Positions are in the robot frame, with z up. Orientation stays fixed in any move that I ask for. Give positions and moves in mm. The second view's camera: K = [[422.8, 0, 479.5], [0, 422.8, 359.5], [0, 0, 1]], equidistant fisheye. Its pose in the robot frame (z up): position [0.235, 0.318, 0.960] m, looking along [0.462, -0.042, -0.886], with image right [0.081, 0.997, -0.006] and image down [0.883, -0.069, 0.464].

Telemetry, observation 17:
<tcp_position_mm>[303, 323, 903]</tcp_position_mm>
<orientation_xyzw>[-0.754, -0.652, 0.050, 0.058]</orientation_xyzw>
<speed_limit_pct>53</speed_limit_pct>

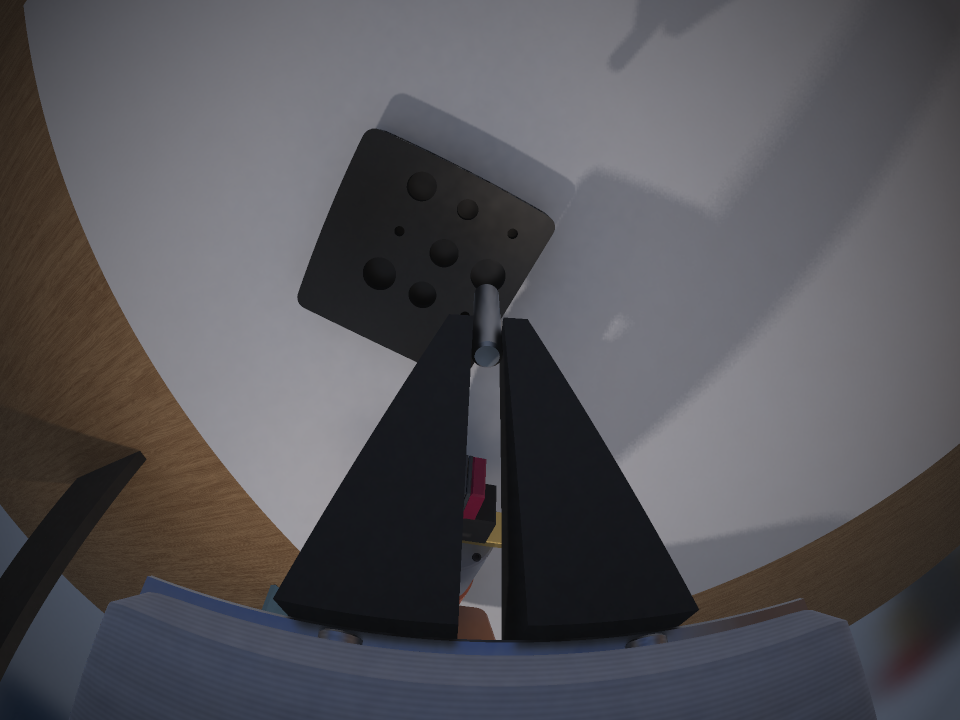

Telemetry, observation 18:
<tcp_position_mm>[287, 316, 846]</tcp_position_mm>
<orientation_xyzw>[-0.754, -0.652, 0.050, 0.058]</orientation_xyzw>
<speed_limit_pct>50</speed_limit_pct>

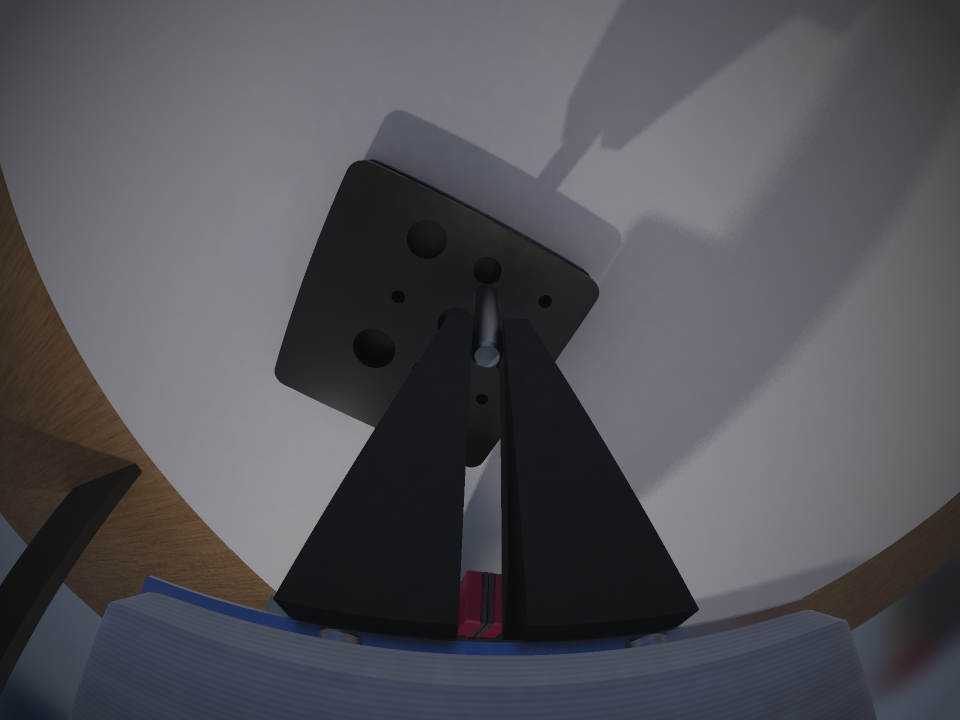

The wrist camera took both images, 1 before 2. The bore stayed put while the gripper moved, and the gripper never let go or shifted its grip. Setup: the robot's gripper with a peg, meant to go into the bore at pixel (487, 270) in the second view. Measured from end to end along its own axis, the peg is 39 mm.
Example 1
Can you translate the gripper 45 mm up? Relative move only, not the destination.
[0, 0, 45]

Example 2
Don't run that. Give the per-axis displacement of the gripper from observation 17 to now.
[-16, -7, -57]
